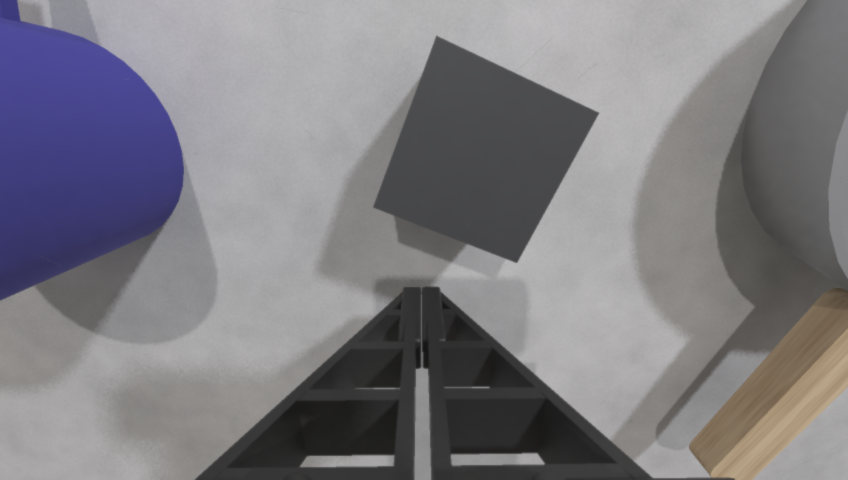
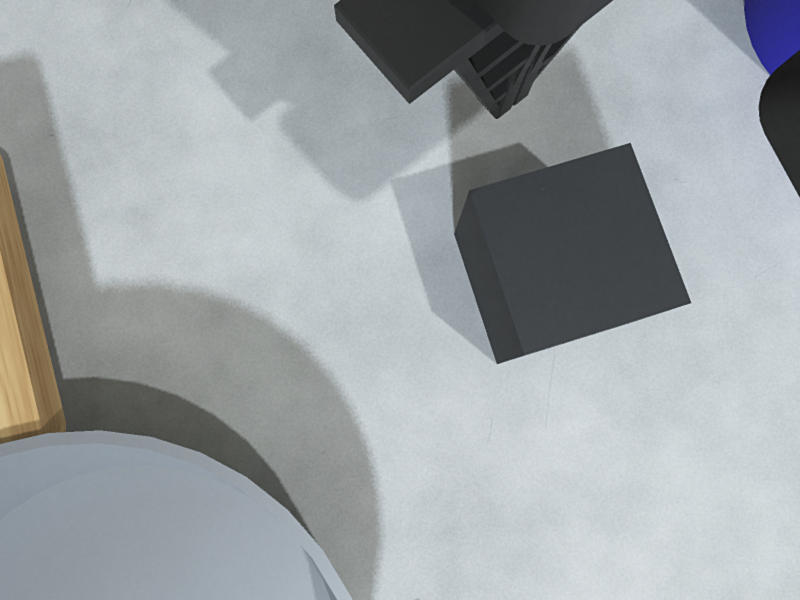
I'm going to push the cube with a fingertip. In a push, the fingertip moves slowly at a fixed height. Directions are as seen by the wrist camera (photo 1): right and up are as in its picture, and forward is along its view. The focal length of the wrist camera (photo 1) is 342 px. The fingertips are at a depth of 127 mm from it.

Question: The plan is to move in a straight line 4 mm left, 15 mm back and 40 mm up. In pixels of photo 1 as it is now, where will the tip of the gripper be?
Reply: (409, 185)

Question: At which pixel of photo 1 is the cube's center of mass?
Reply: (469, 153)

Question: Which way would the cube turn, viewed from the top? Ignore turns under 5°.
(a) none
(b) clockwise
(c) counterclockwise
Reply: b
